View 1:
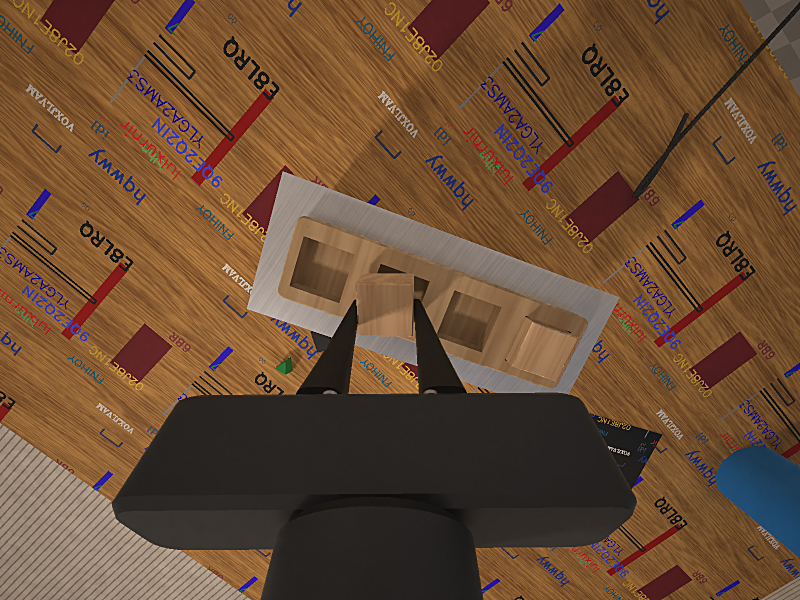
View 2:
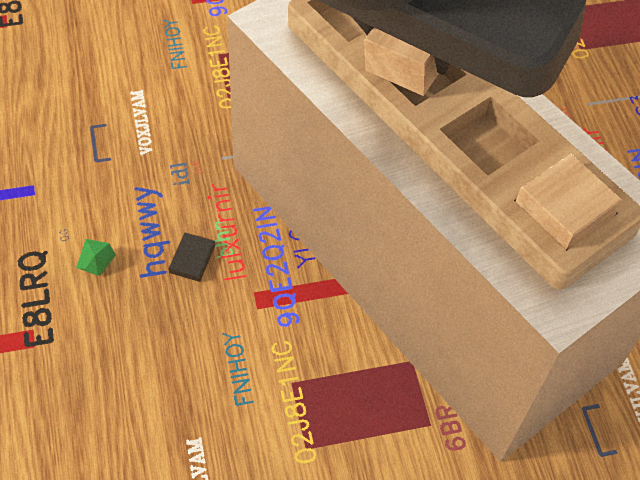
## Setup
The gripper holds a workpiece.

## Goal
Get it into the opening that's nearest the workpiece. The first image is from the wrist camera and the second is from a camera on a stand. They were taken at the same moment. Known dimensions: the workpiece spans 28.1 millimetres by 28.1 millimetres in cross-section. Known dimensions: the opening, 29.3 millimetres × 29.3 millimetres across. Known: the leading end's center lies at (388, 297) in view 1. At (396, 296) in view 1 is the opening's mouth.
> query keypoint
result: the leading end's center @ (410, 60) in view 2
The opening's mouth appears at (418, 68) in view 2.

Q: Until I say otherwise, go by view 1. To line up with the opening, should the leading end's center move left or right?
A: Right

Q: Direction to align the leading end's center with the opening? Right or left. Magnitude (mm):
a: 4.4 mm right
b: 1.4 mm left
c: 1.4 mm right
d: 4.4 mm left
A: a

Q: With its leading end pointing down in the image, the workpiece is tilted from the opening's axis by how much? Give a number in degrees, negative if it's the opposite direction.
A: -6

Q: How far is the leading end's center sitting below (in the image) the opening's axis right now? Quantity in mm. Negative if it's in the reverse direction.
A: 0.0

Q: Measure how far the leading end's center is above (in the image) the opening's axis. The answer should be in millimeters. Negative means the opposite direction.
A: 0.0

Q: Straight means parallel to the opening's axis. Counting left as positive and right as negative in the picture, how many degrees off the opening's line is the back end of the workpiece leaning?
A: 4°

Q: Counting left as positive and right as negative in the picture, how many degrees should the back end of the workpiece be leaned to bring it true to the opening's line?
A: -4°

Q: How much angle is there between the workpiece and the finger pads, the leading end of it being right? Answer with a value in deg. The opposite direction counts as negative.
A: 4

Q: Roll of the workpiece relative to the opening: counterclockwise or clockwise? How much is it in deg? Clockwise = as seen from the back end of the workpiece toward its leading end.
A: Counterclockwise, 20°

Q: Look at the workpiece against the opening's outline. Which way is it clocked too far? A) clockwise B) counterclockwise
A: B
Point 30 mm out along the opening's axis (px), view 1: (396, 310)
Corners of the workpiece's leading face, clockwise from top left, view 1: (363, 274), (412, 274), (412, 320), (365, 319)
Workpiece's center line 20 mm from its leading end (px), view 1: (385, 310)
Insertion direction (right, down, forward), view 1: [0.00, -0.22, 0.98]
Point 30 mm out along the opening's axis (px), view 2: (427, 19)
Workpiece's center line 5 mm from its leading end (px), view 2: (410, 53)
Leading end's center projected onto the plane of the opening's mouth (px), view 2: (409, 64)
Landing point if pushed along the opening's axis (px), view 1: (388, 296)
